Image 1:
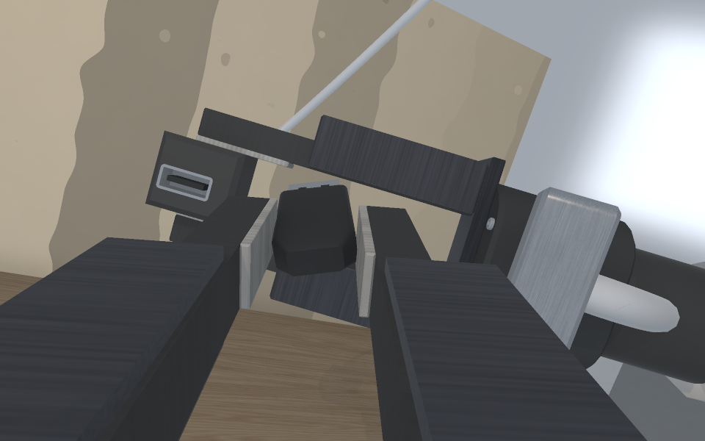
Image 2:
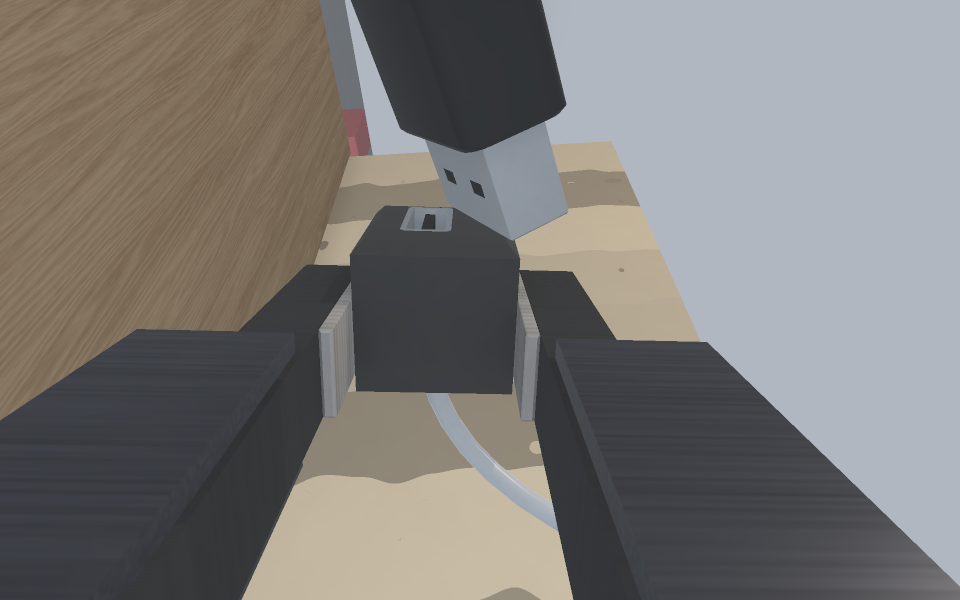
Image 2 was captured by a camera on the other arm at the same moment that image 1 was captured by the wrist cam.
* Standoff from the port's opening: 13.6 mm

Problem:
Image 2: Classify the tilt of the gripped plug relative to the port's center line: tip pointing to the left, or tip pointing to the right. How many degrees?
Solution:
20 deg right
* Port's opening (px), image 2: [428, 218]

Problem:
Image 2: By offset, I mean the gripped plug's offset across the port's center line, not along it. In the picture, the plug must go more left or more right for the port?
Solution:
More left

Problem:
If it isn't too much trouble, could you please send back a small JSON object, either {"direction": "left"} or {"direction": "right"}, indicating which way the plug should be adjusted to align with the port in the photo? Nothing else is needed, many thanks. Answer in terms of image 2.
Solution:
{"direction": "left"}
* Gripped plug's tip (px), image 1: [315, 190]
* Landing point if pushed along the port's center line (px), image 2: [498, 312]
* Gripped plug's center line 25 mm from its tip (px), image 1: [315, 220]
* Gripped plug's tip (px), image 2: [503, 209]
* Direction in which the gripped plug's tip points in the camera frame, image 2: [0.31, 0.82, 0.48]
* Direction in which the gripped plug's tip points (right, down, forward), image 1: [-0.08, -0.44, 0.89]

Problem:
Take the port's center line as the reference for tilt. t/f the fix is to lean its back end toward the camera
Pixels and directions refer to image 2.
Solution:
false

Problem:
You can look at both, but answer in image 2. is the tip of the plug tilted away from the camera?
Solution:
yes

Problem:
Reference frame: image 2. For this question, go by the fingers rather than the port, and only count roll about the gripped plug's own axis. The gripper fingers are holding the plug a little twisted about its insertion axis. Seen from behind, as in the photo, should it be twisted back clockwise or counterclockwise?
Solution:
Clockwise

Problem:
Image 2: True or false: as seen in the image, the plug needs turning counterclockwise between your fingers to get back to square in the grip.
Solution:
False
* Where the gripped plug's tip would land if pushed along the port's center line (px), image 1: [316, 190]
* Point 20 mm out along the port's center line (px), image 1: [165, 182]

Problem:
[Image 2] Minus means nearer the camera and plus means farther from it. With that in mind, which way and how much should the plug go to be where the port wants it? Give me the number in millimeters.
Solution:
+51.9 mm

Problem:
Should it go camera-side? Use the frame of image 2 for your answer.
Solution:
No.

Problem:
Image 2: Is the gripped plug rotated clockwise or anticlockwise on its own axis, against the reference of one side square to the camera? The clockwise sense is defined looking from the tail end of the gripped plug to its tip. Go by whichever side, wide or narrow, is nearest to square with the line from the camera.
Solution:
Anticlockwise
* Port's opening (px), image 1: [184, 182]

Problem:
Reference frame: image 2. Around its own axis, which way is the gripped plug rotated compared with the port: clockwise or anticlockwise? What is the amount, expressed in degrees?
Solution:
23 deg anticlockwise

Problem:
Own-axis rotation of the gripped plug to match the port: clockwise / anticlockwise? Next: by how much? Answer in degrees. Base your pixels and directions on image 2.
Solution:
23 deg clockwise
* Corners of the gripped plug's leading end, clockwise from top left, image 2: [448, 205], [496, 183], [569, 213], [512, 242]
